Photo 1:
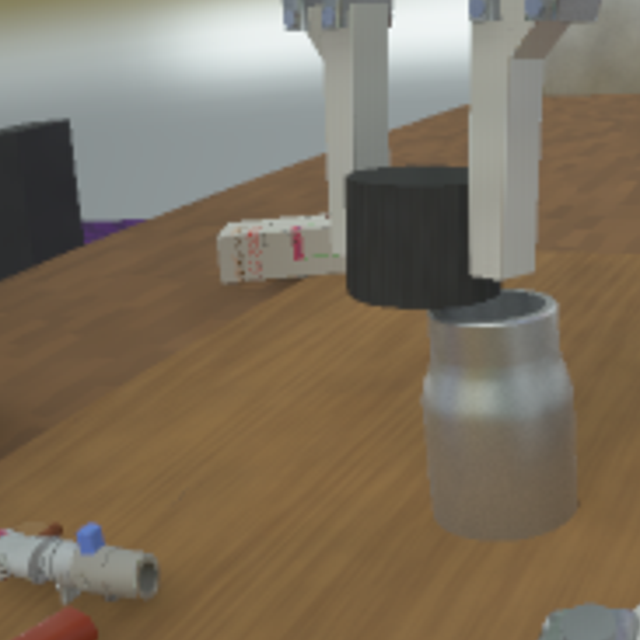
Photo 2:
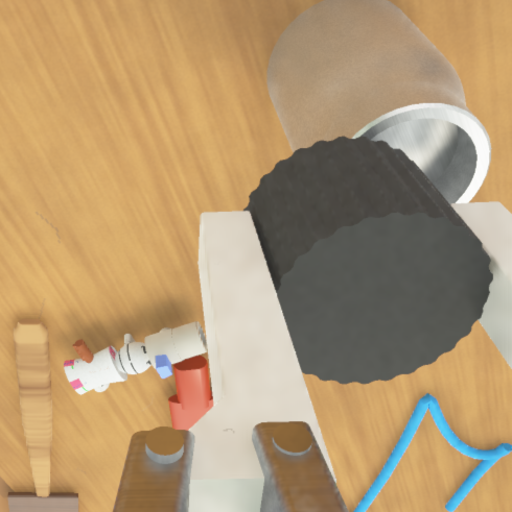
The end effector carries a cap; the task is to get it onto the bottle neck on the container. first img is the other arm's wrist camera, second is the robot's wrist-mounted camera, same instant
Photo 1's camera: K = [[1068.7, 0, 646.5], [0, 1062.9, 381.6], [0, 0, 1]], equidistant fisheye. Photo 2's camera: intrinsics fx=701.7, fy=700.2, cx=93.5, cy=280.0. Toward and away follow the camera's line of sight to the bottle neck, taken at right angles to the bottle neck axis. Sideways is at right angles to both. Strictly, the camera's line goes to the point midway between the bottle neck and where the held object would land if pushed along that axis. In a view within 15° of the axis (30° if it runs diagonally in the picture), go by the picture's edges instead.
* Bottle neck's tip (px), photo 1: (492, 305)
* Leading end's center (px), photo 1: (424, 290)
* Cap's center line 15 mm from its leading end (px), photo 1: (424, 228)
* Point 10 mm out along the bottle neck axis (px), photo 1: (490, 264)
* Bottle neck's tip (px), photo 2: (409, 176)
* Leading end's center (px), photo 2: (332, 220)
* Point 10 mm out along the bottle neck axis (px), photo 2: (427, 205)
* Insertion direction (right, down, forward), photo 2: [0.01, -0.64, 0.77]
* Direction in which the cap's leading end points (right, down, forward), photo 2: [-0.01, -0.59, 0.81]
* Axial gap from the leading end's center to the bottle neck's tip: 3.5 mm
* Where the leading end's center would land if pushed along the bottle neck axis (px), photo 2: (327, 211)
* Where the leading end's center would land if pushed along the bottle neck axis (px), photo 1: (425, 304)
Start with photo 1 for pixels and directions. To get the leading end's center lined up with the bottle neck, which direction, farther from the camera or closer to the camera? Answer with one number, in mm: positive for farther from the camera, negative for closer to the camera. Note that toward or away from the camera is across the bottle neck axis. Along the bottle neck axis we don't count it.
-4.5
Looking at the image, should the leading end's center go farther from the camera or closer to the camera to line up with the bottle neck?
Closer
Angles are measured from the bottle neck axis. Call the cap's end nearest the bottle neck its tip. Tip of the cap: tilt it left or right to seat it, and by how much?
Right by 4°
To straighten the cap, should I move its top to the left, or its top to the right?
Top to the left
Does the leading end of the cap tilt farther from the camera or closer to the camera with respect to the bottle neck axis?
Closer
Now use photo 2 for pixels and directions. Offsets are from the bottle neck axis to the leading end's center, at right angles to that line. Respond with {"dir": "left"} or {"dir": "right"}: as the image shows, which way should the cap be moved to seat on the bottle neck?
{"dir": "right"}
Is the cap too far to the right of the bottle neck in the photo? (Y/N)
N
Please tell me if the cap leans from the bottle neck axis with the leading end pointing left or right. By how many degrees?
3° left
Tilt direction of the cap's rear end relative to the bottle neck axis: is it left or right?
Right
